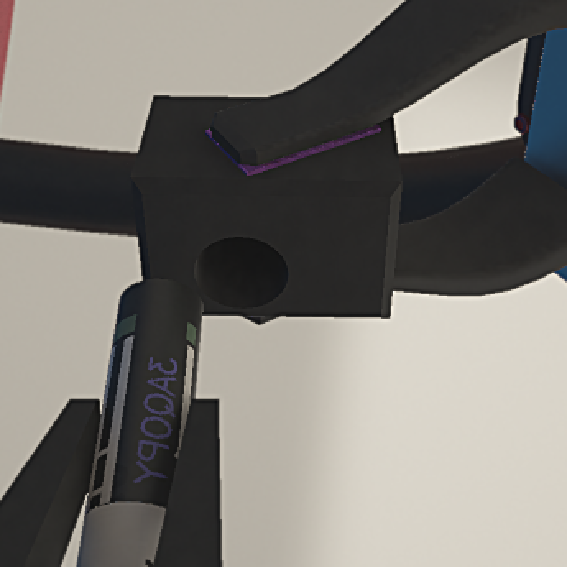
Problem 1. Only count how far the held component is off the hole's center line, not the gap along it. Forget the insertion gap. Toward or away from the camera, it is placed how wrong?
Too far away from the camera
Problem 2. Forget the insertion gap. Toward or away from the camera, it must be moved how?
Toward the camera
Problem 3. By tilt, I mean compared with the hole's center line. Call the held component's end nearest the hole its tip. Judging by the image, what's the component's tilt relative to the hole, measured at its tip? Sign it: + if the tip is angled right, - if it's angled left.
-2.7°
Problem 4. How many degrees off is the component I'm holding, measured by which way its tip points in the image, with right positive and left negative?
-2.7°
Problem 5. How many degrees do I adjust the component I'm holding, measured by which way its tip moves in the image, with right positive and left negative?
2.7°
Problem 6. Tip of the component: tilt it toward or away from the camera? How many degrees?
Away, 9.6°
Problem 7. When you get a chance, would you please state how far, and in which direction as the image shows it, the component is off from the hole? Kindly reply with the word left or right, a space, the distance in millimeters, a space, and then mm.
left 13 mm
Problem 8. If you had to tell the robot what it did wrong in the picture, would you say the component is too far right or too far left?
I'd say it's too far left.
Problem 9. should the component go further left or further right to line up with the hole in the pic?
further right
